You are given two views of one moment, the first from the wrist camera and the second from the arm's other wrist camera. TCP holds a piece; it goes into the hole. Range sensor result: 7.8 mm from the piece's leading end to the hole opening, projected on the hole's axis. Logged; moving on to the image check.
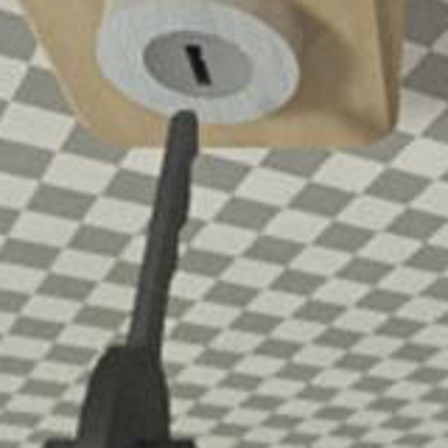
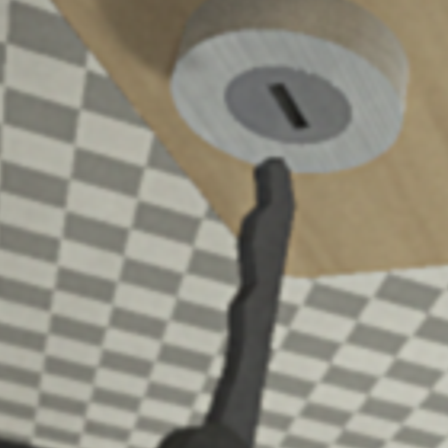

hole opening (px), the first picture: [198, 65]
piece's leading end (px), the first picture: [189, 115]
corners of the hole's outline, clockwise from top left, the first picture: [183, 45], [199, 45], [213, 85], [197, 85]
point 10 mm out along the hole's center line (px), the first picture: [186, 130]
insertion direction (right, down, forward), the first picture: [0.00, -0.83, 0.56]
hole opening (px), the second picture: [288, 106]
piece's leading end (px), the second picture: [278, 163]
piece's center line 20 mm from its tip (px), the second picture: [247, 328]
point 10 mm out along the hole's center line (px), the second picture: [275, 180]
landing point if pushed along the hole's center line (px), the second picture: [288, 106]
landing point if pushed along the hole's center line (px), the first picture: [198, 65]
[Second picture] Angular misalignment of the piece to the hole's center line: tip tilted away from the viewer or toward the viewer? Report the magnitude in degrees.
0°
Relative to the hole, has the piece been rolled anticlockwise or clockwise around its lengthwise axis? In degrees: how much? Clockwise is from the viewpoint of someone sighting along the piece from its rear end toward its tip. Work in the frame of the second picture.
0°
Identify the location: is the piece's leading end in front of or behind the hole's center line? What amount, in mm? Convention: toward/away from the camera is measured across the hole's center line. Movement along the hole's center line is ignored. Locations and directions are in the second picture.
0.0 mm
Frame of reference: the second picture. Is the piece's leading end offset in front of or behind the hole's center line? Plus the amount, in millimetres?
0.0 mm
